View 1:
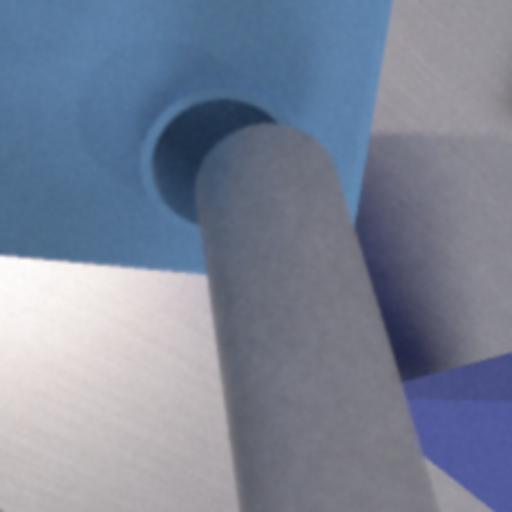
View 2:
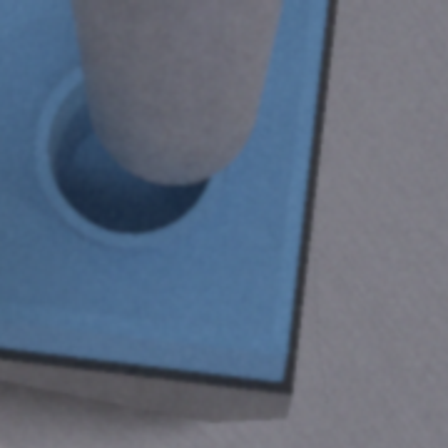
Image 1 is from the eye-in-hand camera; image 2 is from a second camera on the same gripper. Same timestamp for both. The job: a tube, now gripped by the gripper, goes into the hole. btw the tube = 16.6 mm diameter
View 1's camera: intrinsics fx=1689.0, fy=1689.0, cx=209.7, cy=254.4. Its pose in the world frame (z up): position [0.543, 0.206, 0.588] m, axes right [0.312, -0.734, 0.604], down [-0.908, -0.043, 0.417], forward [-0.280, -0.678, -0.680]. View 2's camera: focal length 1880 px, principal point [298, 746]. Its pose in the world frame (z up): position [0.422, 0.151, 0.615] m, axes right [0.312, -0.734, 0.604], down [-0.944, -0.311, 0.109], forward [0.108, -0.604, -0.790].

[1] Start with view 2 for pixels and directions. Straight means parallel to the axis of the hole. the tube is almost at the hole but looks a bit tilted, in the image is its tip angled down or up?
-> its tip is angled up.
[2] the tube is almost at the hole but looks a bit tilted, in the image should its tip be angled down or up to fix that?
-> its tip should be angled down.
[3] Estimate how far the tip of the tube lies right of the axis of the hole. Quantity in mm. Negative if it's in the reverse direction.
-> 5
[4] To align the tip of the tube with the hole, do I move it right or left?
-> Left
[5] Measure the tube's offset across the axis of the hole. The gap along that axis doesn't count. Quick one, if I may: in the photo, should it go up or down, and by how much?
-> Down, 2 mm
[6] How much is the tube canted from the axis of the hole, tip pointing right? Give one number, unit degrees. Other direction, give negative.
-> -2
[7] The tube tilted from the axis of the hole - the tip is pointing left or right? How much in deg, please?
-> Left, 2 degrees
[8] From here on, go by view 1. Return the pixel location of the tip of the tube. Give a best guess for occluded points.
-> [266, 188]
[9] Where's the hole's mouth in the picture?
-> [222, 165]
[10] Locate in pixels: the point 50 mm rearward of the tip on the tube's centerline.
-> [323, 448]
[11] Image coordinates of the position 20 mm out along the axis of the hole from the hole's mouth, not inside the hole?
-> [229, 237]
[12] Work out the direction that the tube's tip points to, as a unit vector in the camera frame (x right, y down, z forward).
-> [-0.07, -0.50, 0.86]
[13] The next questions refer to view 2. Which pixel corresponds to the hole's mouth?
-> [131, 149]
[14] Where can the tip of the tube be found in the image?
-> [173, 97]
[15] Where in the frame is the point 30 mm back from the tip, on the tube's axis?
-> [175, 11]
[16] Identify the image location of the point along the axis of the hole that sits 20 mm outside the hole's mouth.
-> [120, 93]
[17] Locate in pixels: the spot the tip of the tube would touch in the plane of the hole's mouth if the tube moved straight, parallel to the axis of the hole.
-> [176, 130]
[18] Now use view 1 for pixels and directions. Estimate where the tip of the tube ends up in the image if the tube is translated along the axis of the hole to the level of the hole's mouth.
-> [260, 149]
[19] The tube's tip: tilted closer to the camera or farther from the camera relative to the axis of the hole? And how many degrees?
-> Closer, 4 degrees
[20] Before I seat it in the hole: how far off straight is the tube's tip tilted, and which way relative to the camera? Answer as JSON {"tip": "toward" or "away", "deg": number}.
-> {"tip": "toward", "deg": 4}
